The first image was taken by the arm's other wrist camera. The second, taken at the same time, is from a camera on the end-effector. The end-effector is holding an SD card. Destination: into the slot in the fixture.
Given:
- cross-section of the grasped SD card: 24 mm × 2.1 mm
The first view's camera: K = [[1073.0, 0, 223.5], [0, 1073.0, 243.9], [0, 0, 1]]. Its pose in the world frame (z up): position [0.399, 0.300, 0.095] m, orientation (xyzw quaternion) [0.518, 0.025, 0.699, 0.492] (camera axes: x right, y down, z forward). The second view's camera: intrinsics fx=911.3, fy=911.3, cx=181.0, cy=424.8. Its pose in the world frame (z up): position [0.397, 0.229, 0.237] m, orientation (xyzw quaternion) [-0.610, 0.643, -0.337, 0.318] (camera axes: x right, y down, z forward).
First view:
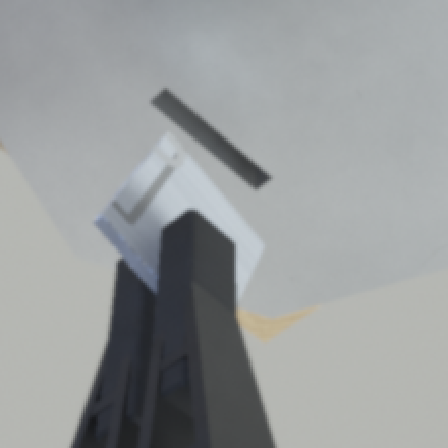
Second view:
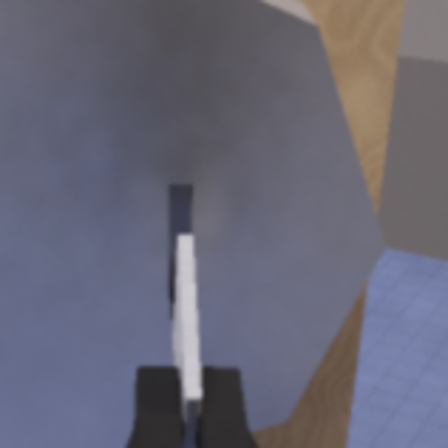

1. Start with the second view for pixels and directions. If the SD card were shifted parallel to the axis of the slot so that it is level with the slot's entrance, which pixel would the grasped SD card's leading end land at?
(180, 253)

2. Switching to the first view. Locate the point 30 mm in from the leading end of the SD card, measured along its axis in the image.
(159, 278)

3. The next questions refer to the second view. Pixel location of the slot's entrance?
(180, 255)

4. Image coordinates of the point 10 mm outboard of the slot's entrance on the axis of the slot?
(181, 279)

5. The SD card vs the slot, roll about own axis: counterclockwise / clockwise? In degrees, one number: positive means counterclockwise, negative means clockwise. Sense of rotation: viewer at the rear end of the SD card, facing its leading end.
-2

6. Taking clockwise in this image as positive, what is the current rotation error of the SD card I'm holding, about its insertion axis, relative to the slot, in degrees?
+2°

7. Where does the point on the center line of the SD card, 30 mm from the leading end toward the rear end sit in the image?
(188, 436)

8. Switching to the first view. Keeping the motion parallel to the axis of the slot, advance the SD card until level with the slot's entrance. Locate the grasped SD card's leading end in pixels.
(213, 142)

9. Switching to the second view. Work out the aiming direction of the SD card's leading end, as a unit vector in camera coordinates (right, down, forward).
[-0.03, -0.81, 0.59]

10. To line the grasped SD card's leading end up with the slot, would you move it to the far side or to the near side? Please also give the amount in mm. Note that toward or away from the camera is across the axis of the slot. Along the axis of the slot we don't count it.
far side, 0.3 mm

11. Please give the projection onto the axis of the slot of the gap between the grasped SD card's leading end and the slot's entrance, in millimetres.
14.1 mm

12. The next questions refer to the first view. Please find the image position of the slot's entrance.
(212, 140)

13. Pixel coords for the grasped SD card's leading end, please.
(213, 192)

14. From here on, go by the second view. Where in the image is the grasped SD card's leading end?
(182, 288)

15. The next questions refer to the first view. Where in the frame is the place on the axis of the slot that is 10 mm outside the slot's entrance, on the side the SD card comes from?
(212, 176)

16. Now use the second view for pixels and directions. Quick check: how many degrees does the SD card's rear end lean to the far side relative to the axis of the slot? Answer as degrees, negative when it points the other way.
19

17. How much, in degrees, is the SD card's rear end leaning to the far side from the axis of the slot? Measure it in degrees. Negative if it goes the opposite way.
19

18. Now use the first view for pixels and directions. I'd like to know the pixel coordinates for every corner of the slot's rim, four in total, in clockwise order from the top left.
(148, 101), (165, 87), (272, 177), (256, 190)
